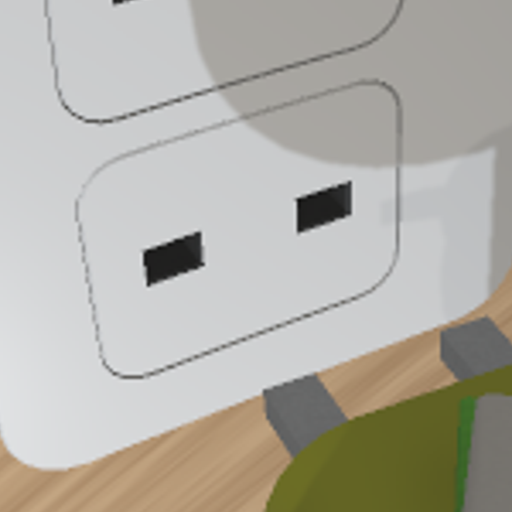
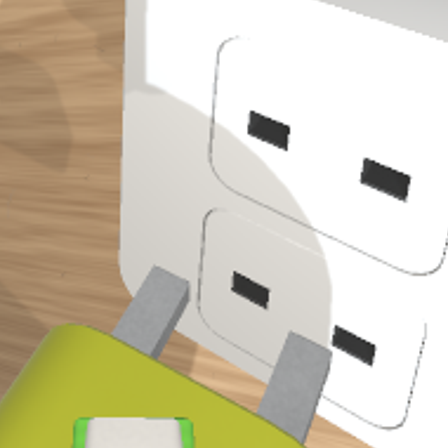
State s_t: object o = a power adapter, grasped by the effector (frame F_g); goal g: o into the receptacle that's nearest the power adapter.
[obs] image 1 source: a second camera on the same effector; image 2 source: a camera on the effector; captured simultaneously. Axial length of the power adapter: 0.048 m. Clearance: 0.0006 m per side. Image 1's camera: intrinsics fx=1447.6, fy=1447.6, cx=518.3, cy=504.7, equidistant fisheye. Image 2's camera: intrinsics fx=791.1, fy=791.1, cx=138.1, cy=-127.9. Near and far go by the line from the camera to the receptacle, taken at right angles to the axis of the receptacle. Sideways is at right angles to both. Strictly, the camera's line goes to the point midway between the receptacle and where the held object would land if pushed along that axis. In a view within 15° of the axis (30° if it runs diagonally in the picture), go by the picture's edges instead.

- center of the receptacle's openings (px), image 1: (250, 232)
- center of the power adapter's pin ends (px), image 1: (376, 362)
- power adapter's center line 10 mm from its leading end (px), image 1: (416, 414)
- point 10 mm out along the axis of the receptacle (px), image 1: (283, 273)
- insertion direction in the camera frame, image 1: [-0.55, -0.65, 0.53]
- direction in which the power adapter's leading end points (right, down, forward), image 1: [-0.50, -0.63, 0.60]
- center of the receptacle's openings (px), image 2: (324, 154)
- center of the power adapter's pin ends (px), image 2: (238, 312)
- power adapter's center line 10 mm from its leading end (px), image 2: (210, 371)
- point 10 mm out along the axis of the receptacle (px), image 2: (303, 188)
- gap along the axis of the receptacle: 34.4 mm
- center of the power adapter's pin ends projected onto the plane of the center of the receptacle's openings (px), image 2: (321, 172)
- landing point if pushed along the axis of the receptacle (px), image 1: (248, 206)

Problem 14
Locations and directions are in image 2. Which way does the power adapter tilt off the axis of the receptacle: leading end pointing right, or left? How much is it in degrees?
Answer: 4° left

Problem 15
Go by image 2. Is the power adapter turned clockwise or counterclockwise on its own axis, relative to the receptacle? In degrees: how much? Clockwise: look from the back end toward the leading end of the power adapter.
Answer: 0°

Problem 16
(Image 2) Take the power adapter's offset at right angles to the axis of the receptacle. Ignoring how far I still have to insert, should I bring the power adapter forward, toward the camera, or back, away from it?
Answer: I should bring it forward.

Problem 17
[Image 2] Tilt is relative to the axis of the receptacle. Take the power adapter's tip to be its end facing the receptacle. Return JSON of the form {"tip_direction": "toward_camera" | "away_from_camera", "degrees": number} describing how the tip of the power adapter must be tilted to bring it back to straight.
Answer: {"tip_direction": "away_from_camera", "degrees": 2}

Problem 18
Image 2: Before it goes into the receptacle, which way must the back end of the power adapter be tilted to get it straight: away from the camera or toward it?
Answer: The back end must be tilted 2° toward the camera.
